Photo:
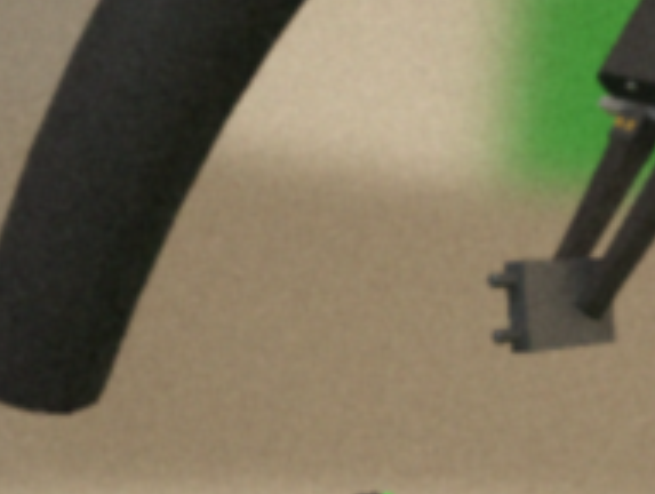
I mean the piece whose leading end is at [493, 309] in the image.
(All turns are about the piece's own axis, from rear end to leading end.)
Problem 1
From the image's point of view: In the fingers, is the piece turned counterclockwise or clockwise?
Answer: counterclockwise
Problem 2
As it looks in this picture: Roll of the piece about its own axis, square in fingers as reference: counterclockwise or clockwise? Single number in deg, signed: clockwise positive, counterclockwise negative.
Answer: -20
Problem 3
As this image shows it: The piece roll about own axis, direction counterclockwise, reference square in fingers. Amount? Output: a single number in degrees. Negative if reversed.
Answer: 20
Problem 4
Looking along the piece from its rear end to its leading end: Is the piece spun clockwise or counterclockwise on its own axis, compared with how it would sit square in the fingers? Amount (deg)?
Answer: clockwise, 20°
